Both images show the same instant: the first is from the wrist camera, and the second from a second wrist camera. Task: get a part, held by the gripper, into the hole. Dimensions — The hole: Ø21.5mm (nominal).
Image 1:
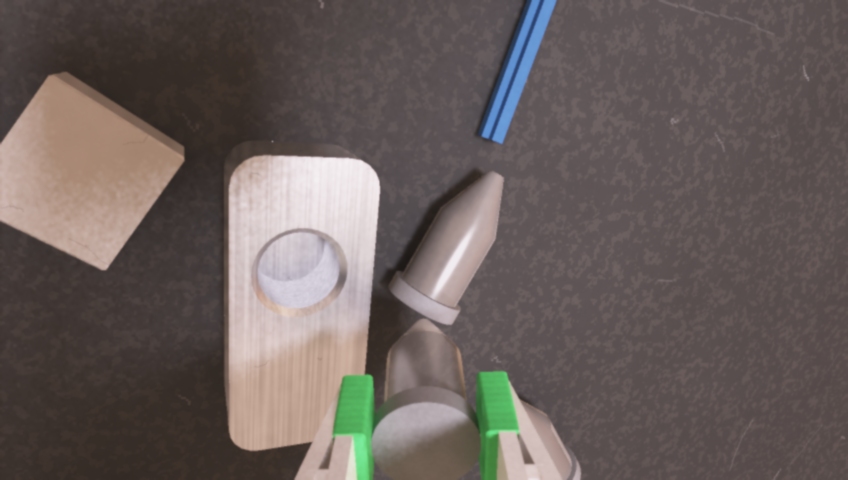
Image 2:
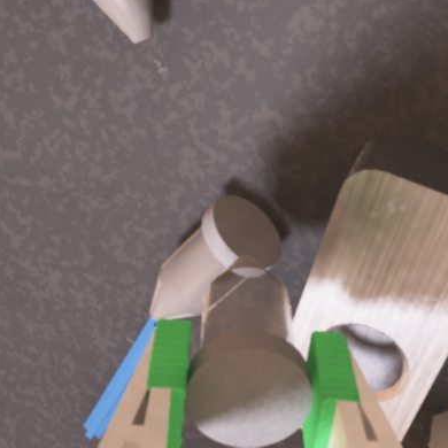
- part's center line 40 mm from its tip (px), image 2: (248, 371)
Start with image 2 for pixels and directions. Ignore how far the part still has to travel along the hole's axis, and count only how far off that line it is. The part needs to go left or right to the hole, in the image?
Right
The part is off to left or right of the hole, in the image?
Left
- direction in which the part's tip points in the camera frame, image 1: [-0.01, -0.40, 0.92]
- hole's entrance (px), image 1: (300, 273)
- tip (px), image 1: (423, 325)
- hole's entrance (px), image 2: (359, 363)
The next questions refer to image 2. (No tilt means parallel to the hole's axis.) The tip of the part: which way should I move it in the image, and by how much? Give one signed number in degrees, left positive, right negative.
-20°
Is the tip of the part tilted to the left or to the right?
The tip is tilted to the left.
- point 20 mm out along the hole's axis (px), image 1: (316, 305)
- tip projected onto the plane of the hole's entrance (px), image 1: (420, 322)
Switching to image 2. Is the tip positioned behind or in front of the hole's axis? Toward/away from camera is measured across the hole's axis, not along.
in front
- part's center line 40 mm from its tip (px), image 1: (425, 421)
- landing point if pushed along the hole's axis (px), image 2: (249, 257)
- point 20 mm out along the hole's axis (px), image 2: (342, 419)
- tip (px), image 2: (245, 263)
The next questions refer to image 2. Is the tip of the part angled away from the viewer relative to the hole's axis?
yes
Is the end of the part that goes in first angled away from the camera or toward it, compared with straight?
away
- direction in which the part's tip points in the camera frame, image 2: [-0.01, -0.40, 0.92]
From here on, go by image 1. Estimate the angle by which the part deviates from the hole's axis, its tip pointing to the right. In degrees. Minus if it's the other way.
21
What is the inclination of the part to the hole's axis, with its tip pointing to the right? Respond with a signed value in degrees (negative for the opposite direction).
21
